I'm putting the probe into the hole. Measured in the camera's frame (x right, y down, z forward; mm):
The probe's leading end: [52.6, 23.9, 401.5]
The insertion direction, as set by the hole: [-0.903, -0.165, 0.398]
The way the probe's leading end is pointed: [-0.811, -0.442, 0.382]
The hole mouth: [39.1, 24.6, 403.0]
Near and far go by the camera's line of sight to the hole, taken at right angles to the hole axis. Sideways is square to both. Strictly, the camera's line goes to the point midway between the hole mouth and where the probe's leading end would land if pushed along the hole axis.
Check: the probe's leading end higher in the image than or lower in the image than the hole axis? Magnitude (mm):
3 mm higher
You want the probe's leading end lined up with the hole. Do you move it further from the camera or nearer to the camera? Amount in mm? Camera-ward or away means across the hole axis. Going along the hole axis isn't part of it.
4 mm nearer
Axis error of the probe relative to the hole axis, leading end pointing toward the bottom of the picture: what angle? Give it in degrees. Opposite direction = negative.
-17
